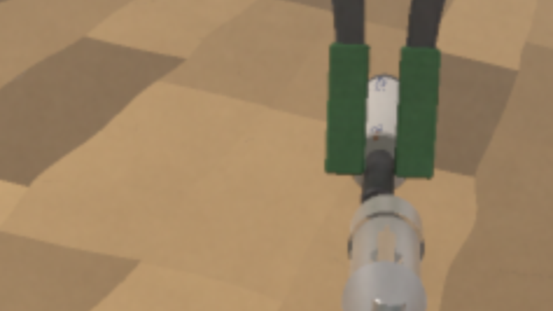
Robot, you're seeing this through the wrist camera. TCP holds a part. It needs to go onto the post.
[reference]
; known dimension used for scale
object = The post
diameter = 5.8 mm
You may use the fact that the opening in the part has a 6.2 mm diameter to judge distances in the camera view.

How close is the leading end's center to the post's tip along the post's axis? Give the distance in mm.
Can't tell exactly when looking along the axis: roughly 4 to 27 mm. A side view would help.
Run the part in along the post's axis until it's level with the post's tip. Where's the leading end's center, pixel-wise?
(387, 208)
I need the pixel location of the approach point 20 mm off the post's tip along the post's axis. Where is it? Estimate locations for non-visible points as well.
(374, 235)
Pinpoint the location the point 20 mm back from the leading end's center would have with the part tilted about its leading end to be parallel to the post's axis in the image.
(385, 265)
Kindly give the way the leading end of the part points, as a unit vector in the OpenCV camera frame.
[0.02, -0.34, 0.94]
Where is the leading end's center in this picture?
(386, 230)
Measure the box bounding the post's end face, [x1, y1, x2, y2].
[362, 191, 391, 218]
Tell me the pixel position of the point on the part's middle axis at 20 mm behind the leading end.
(385, 265)
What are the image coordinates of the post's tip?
(376, 204)
